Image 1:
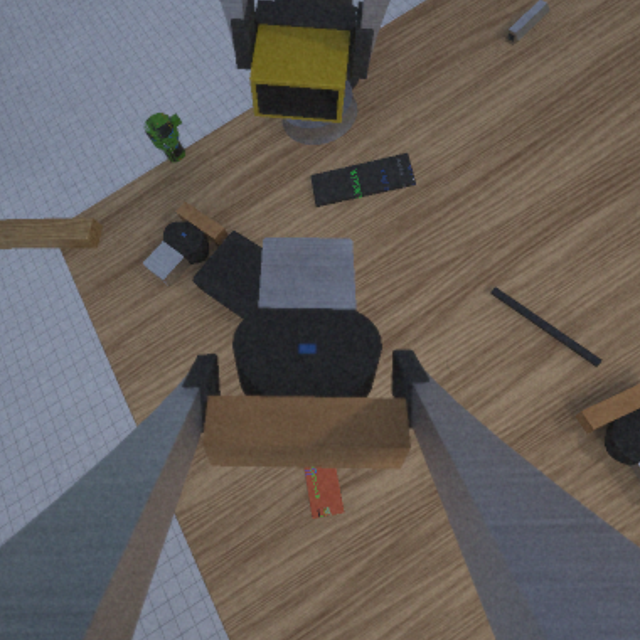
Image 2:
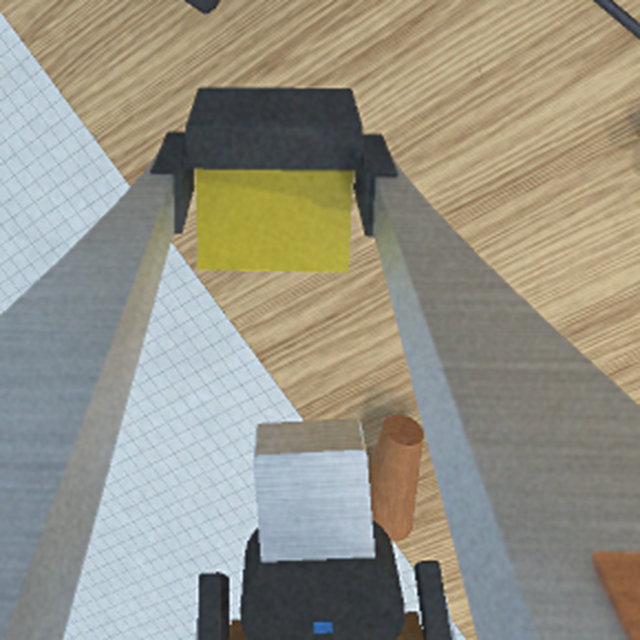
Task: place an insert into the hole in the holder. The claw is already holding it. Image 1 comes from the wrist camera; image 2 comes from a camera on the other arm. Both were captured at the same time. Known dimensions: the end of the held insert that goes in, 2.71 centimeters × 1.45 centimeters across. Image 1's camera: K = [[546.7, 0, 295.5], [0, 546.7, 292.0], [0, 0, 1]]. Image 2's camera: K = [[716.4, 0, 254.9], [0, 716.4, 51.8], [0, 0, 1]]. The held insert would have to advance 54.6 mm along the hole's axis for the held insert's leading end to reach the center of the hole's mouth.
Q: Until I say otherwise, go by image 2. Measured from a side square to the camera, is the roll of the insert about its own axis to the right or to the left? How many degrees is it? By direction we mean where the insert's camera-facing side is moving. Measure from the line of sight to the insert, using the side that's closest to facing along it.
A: 1° left

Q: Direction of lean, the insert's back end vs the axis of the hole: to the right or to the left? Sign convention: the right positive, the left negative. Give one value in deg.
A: +6

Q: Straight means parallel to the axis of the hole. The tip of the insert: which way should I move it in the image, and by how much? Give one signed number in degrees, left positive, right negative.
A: -6°

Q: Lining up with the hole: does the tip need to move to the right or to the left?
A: Left

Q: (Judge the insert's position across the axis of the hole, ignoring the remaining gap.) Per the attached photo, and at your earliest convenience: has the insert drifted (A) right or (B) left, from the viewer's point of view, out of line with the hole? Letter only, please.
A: A

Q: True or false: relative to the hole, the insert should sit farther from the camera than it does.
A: False

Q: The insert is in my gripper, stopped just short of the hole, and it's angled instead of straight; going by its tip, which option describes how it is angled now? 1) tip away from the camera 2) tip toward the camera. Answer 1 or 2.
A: 1

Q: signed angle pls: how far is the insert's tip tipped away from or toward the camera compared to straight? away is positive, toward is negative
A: +14°

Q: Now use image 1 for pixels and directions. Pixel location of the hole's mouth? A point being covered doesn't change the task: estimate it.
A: (297, 102)

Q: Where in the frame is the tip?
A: (307, 252)

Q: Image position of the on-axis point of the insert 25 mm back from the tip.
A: (306, 319)

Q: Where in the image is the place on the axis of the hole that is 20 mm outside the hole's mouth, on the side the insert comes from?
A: (290, 151)

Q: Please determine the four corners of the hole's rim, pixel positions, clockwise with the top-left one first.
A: (255, 83), (339, 90), (336, 120), (258, 113)

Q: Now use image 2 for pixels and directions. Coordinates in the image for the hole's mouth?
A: (273, 247)

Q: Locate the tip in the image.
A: (308, 435)

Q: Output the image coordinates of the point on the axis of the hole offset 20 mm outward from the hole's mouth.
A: (272, 324)

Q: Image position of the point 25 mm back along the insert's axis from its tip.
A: (316, 534)

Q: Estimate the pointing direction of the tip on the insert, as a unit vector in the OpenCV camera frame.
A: [-0.08, -1.00, -0.03]

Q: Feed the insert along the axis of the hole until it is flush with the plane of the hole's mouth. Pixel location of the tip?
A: (313, 240)

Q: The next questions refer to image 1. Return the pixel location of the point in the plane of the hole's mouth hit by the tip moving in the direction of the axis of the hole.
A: (322, 110)

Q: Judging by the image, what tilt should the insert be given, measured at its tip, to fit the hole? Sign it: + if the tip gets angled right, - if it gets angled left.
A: 4°

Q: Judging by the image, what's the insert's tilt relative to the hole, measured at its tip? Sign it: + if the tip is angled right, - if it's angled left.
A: -4°
